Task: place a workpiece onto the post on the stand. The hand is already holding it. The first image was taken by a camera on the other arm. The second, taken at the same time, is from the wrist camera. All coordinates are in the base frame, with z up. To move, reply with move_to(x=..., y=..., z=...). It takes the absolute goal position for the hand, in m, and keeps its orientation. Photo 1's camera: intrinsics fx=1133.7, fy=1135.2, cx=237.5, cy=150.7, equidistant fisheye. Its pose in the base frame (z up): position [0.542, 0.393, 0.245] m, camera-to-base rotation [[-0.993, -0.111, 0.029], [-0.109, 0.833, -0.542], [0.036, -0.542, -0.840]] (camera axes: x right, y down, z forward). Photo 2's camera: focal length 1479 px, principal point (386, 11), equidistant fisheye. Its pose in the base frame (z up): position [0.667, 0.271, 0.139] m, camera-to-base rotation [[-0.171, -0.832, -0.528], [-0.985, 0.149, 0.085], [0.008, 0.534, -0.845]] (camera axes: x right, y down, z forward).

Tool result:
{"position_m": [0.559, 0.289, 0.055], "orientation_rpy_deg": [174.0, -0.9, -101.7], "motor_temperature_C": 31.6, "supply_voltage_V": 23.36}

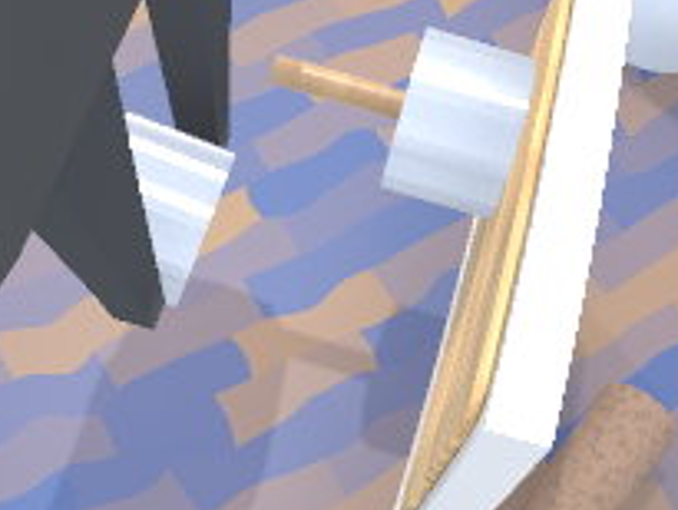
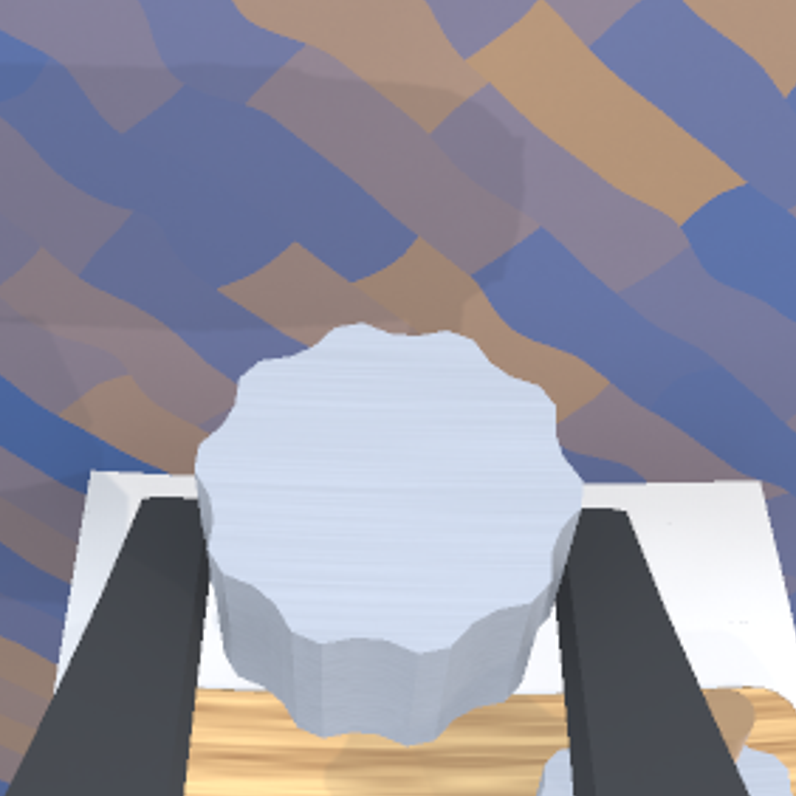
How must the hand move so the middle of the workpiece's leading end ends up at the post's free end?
move_to(x=0.550, y=0.259, z=0.068)

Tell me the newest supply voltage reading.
23.36 V
